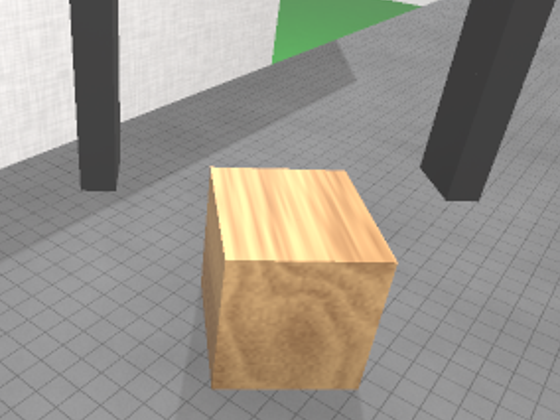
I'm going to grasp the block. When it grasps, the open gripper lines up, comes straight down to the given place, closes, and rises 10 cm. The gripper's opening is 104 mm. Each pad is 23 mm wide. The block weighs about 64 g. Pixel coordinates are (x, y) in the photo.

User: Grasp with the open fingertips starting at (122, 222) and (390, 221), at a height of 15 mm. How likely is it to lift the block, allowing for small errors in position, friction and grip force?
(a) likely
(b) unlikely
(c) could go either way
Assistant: b
